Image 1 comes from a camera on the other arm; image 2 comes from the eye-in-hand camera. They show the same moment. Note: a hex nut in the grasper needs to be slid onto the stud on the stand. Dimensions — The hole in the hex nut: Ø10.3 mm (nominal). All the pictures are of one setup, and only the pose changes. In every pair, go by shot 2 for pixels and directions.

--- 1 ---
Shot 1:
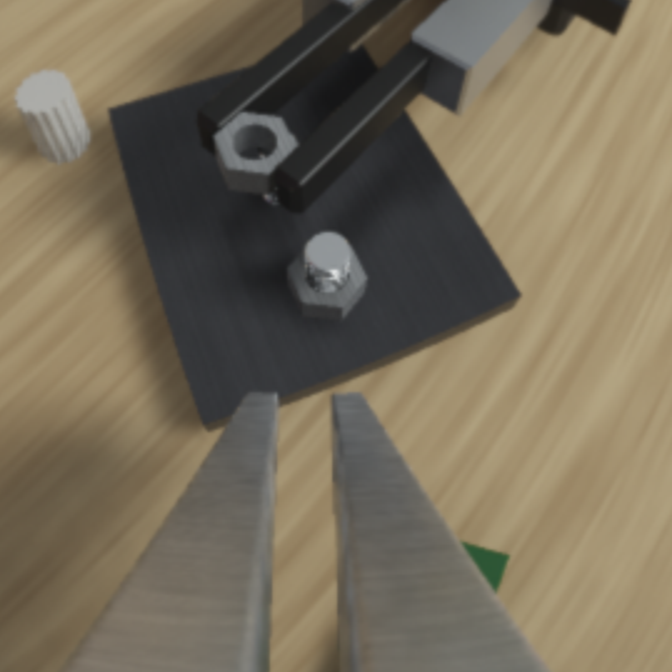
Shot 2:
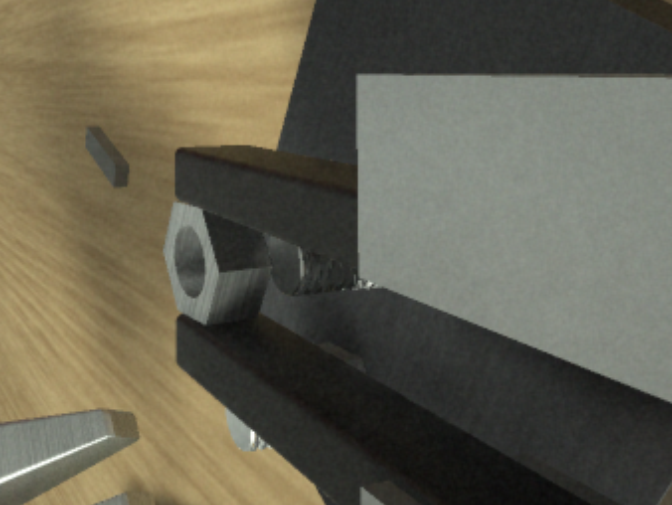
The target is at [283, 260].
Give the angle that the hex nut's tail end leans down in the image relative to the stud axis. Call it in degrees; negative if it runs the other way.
2
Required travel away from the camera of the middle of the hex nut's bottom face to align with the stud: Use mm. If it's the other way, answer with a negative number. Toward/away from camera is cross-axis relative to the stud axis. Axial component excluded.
-9
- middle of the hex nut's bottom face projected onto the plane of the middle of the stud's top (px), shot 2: [254, 253]

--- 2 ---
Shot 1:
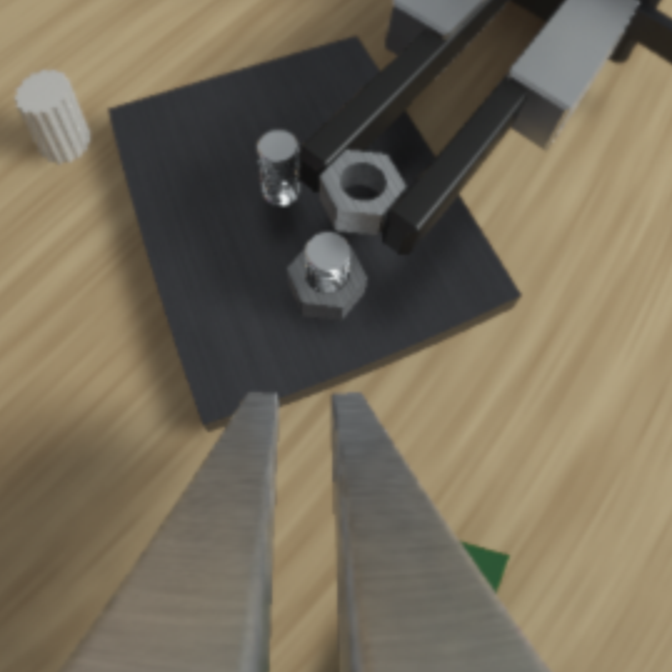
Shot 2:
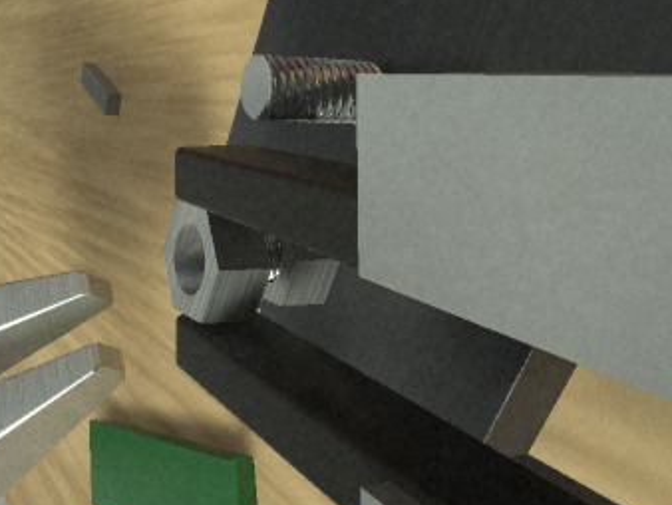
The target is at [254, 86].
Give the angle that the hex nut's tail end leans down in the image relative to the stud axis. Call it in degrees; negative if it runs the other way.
0
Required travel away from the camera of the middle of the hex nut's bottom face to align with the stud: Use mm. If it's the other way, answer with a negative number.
-3
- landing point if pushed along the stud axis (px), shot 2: [244, 257]

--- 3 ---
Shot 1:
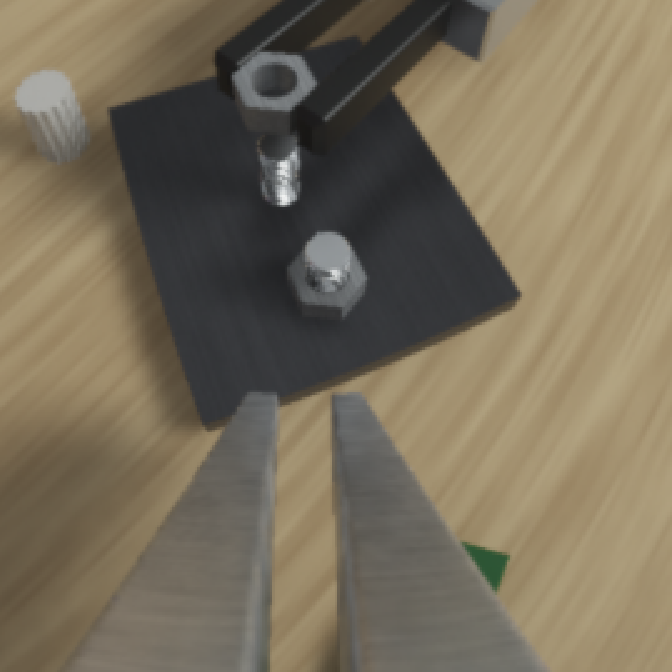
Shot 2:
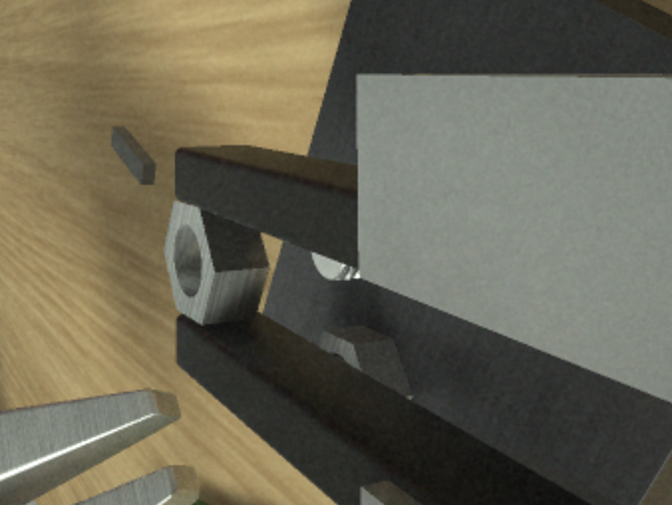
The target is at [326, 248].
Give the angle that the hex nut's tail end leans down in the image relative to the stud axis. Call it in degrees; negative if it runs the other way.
0
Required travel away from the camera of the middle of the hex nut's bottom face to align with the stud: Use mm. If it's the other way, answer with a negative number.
0
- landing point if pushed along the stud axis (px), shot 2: [326, 248]

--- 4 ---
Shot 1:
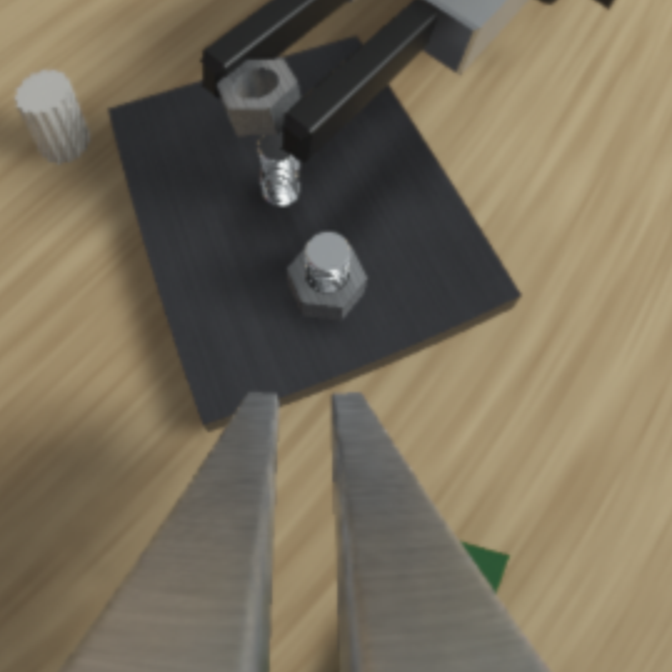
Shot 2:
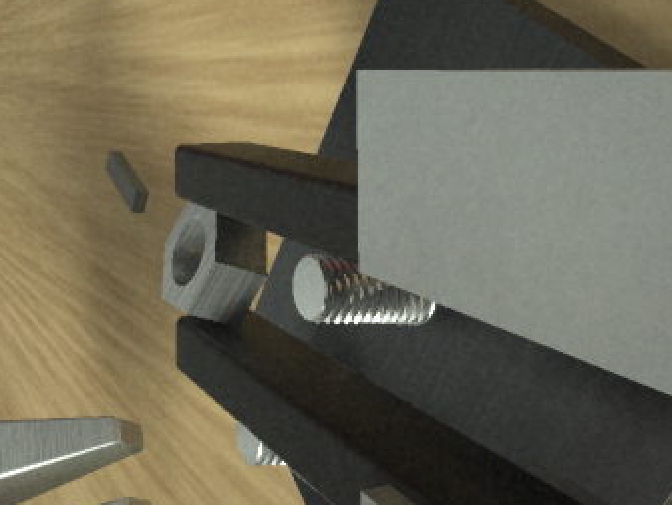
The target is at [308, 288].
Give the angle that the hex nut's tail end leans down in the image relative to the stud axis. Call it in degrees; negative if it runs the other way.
-12
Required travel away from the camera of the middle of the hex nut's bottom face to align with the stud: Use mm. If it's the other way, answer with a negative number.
0
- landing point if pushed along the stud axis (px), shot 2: [307, 268]

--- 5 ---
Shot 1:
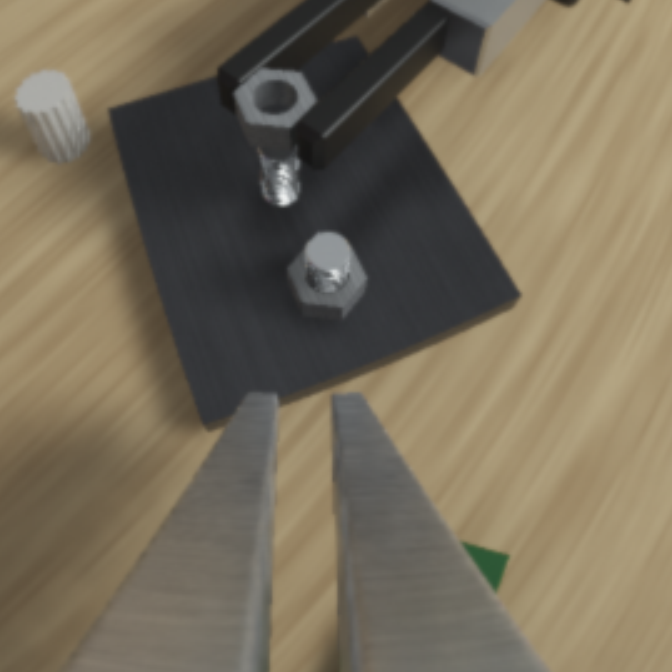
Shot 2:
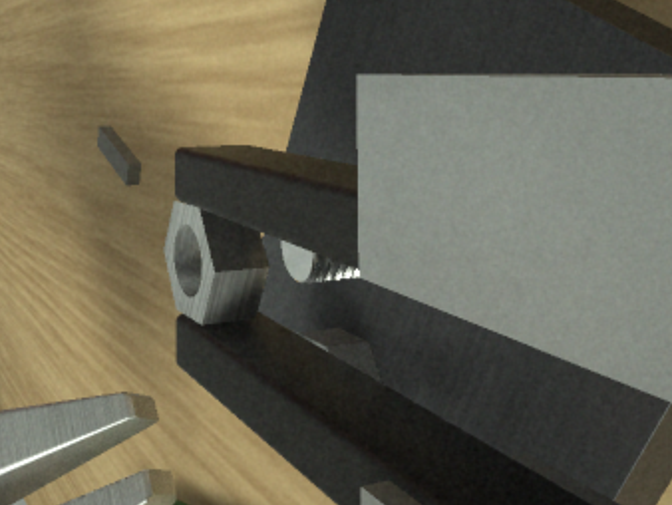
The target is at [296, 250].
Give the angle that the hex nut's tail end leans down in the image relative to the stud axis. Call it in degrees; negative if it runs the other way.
0
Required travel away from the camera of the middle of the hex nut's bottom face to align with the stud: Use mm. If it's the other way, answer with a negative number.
0
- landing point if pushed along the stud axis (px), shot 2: [296, 250]

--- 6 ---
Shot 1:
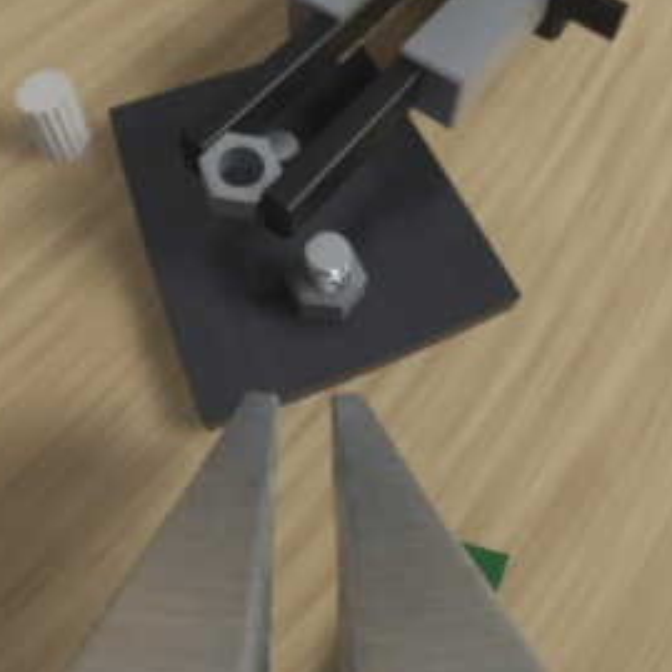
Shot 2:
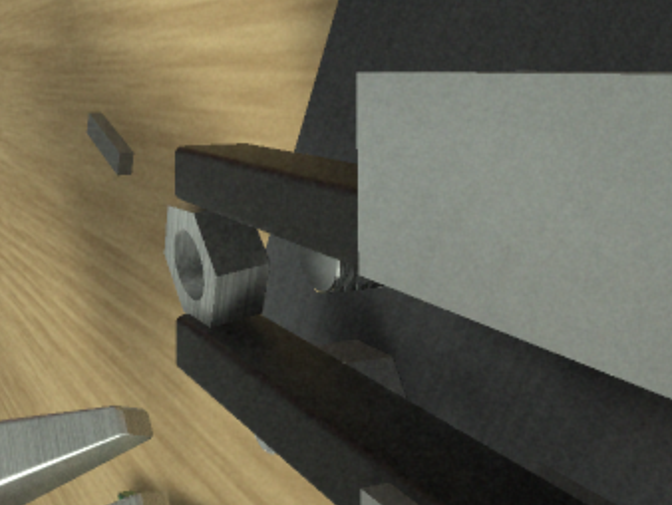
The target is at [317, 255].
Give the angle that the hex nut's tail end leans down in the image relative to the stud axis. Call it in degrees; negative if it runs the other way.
8
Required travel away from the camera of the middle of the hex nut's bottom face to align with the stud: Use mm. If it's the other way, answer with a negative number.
-16
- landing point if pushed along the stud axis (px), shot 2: [259, 249]
